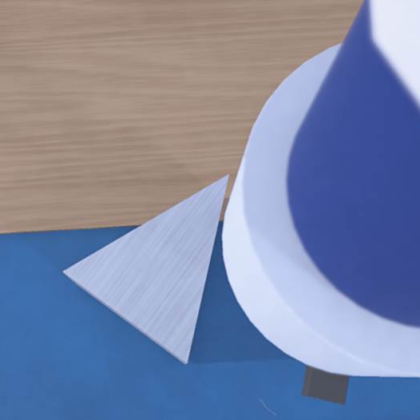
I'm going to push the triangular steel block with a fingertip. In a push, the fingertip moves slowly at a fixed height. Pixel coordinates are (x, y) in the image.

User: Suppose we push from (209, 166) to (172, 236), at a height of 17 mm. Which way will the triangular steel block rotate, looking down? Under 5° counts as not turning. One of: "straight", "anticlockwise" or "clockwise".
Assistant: clockwise
